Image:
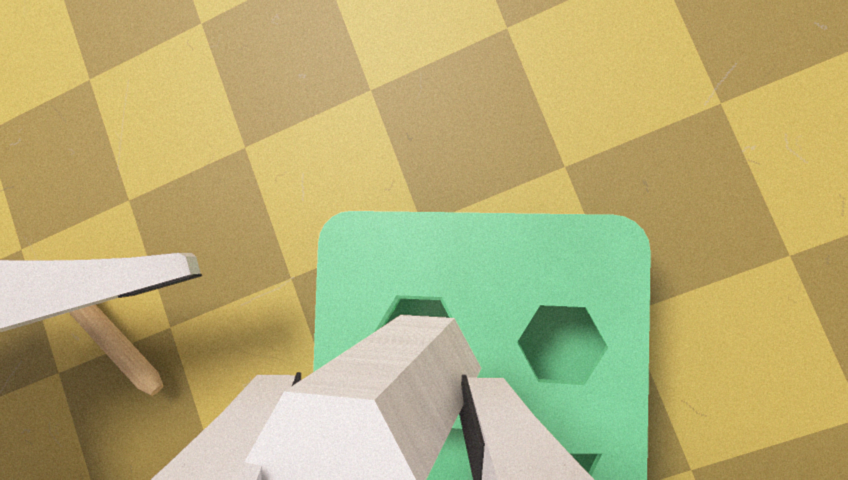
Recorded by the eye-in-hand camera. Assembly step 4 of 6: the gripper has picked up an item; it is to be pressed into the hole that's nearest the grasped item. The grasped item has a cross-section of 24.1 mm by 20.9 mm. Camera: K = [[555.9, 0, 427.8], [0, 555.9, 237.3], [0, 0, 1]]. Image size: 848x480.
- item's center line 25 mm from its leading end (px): [393, 401]
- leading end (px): [426, 363]
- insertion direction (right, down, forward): [0.18, 0.04, 0.98]

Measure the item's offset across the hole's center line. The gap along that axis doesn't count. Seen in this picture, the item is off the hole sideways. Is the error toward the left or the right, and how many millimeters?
Toward the right, 10.2 mm

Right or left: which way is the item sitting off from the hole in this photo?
right

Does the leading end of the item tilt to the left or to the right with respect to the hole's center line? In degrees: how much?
3 degrees right

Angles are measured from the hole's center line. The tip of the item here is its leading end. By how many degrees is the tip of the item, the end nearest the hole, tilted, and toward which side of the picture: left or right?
3° to the right

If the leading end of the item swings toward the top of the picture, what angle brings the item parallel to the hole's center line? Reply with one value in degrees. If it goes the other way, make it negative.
-5

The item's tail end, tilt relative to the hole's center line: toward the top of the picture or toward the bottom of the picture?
down
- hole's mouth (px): [417, 336]
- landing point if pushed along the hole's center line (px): [452, 338]
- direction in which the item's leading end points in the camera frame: [0.23, -0.05, 0.97]
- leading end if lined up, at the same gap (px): [381, 360]
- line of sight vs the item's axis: 20 degrees

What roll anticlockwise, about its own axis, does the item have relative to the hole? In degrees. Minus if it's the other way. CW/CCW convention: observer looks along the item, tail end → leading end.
0
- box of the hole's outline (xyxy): [378, 298, 457, 375]
